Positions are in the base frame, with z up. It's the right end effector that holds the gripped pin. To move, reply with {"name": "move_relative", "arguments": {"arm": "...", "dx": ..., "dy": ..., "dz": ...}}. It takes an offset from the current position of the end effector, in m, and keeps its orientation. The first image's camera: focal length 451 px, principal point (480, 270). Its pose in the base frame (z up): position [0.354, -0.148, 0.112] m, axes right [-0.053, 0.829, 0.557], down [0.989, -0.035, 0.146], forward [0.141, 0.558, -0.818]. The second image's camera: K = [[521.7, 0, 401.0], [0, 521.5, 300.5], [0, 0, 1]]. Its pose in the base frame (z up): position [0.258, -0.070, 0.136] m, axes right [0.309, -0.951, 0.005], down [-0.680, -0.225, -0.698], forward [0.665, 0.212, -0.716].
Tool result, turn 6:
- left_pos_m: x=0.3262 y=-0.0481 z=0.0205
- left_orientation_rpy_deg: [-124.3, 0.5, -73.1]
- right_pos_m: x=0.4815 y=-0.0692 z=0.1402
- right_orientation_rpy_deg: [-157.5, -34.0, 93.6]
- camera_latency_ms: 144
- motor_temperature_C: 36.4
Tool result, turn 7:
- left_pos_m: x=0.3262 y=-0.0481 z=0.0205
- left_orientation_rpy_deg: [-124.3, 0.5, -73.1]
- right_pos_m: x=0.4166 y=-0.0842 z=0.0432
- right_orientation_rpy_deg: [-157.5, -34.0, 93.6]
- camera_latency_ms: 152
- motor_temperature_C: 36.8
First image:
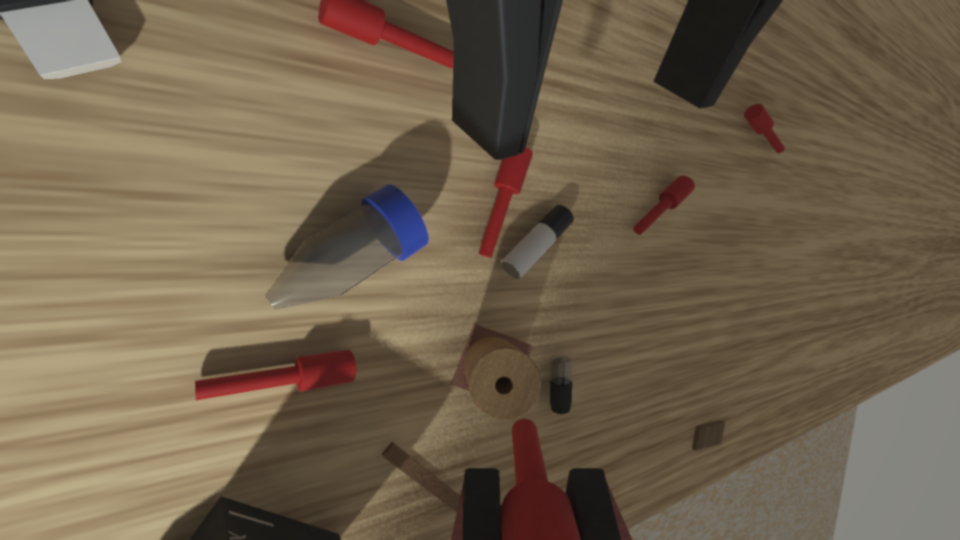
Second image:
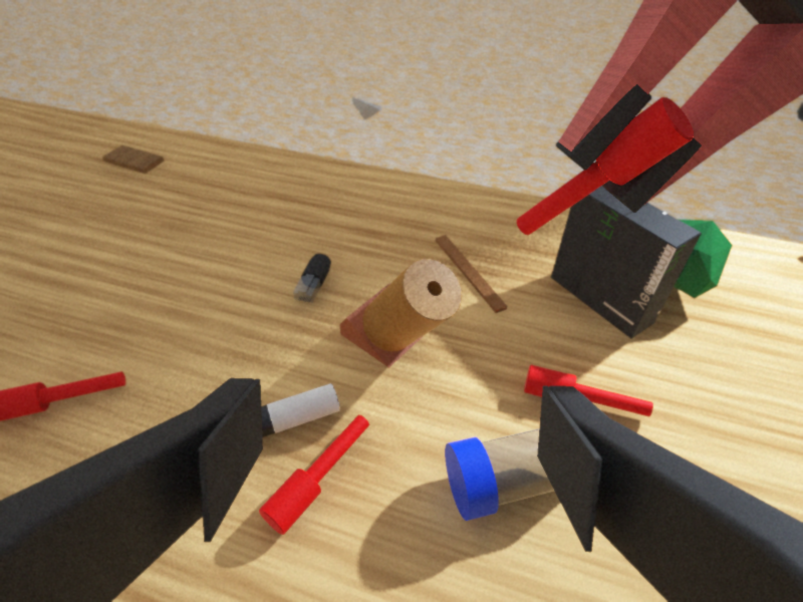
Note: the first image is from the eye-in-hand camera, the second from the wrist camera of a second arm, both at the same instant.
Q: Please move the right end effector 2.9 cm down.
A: {"name": "move_relative", "arguments": {"arm": "right", "dx": 0.0000, "dy": 0.0000, "dz": -0.0290}}
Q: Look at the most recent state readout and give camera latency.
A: 152 ms
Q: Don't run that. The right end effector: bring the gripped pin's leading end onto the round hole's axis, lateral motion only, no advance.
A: {"name": "move_relative", "arguments": {"arm": "right", "dx": -0.0001, "dy": 0.0026, "dz": 0.0014}}
